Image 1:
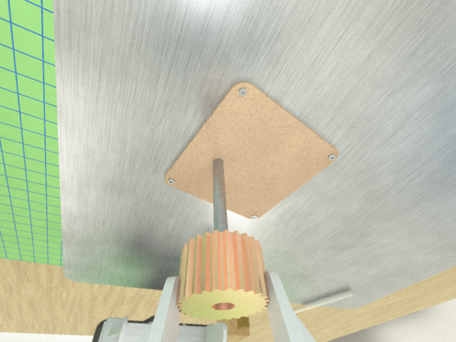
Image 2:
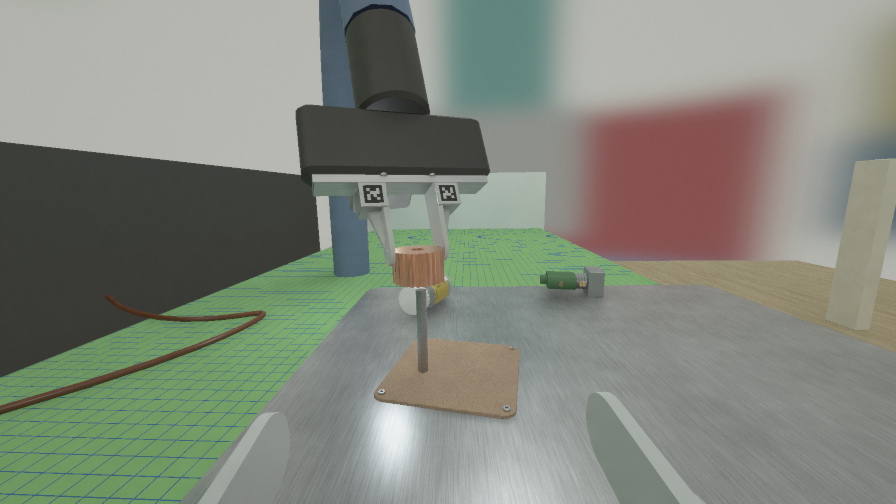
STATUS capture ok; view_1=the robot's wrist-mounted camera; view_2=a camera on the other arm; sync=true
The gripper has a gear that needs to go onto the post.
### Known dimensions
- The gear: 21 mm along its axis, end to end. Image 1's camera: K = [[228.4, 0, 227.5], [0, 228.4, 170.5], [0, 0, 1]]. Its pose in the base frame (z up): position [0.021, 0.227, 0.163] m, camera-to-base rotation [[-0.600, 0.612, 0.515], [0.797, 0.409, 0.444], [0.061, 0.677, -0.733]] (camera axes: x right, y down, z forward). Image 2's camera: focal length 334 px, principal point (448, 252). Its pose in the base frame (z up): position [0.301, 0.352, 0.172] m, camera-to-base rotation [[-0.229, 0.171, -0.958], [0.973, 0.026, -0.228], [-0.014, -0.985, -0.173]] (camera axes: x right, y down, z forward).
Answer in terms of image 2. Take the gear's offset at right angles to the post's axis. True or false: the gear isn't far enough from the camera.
False

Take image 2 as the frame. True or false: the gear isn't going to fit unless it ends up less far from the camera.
True

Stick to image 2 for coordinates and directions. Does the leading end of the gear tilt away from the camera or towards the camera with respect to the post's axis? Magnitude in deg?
1° away
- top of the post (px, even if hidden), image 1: (221, 244)
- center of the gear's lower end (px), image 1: (221, 251)
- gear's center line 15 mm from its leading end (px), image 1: (223, 288)
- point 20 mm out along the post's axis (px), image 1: (223, 290)
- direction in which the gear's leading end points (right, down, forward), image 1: [-0.05, -0.68, 0.73]
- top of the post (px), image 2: (420, 289)
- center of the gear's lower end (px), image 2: (418, 280)
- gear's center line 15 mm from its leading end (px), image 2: (418, 258)
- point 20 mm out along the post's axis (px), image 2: (420, 260)
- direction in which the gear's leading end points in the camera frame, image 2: [0.03, 0.98, 0.18]
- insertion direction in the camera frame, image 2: [0.01, 0.98, 0.17]
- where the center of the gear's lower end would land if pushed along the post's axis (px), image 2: (419, 288)
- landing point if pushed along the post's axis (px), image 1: (221, 240)
